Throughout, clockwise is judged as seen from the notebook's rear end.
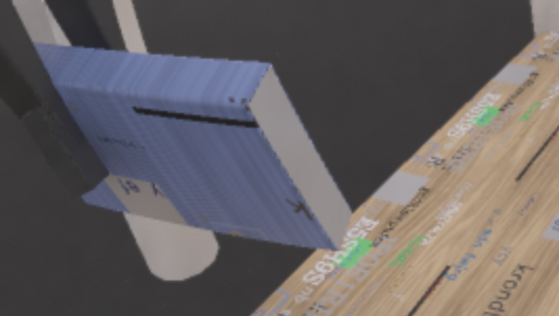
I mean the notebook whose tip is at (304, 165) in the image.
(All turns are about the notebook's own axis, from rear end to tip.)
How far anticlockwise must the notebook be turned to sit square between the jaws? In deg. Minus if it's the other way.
18

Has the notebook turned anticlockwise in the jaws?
No
